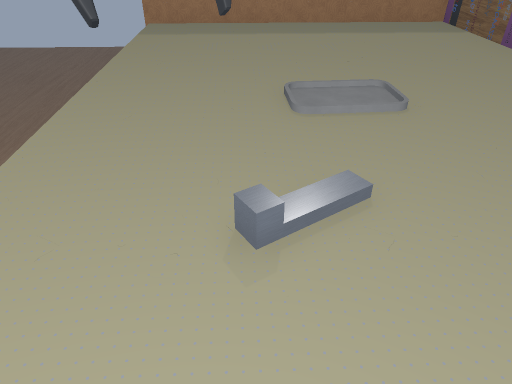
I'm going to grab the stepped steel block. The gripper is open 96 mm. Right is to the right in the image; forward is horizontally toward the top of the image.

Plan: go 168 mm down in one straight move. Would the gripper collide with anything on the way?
No
